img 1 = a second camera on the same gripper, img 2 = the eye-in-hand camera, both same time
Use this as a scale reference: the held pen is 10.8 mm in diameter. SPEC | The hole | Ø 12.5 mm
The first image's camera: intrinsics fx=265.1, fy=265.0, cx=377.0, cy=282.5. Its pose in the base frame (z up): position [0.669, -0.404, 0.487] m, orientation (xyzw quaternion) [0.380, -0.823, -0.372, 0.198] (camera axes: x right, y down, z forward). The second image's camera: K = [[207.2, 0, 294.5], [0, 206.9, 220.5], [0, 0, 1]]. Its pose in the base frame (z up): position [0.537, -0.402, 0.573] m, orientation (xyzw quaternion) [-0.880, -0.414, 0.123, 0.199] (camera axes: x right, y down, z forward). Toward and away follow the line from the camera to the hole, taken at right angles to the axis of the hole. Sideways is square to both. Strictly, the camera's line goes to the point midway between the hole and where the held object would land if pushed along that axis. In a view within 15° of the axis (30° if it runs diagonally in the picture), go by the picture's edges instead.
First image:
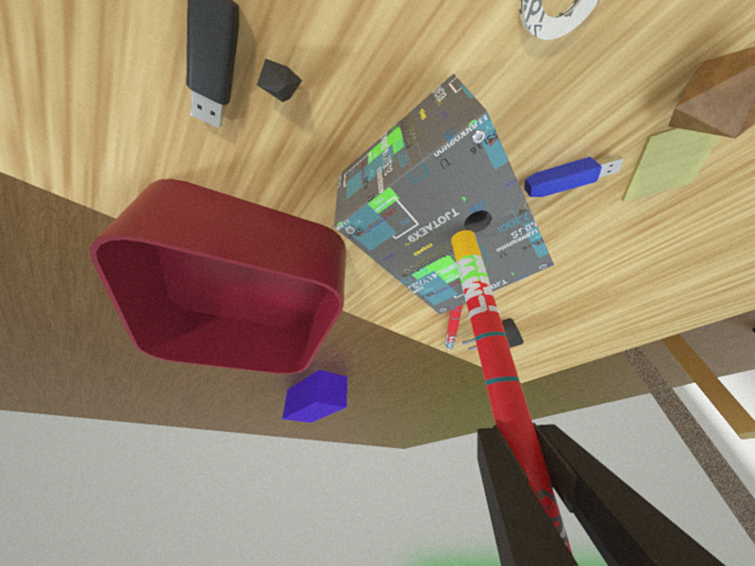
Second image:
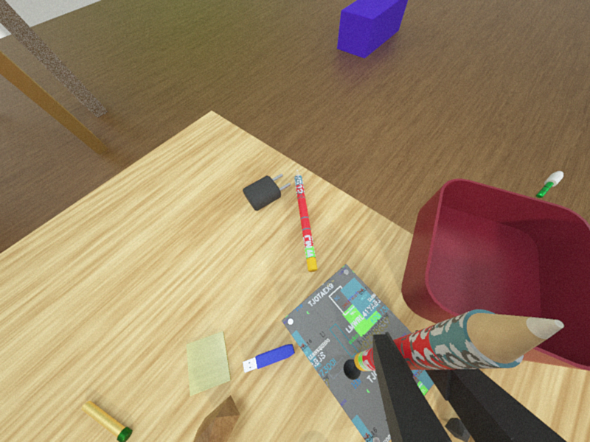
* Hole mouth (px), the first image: (477, 221)
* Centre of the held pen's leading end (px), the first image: (462, 236)
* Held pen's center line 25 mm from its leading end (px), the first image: (475, 282)
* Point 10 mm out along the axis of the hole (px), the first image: (484, 236)
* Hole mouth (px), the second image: (352, 369)
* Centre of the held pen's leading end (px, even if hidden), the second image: (361, 361)
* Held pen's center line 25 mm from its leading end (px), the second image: (370, 359)
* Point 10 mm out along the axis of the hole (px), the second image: (354, 372)
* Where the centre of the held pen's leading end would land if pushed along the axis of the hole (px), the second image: (360, 360)
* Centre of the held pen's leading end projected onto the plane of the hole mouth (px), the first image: (460, 231)
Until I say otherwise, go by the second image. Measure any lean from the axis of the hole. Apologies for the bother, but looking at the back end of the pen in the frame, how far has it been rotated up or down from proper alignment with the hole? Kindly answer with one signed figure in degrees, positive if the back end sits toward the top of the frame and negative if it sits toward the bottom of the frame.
+9°
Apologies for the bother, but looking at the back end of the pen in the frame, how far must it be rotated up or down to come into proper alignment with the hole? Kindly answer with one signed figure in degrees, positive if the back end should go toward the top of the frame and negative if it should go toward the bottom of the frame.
-9°
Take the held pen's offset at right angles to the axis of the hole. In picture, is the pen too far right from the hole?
Yes
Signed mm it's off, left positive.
-7 mm
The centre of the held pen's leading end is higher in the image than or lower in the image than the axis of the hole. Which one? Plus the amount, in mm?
5 mm higher
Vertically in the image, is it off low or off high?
High
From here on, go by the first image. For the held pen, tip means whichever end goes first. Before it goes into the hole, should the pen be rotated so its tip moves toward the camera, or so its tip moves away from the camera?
It should be rotated so its tip moves away from the camera.
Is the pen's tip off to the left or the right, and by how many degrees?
The right, 5°
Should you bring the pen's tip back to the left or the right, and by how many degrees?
The left, 5°
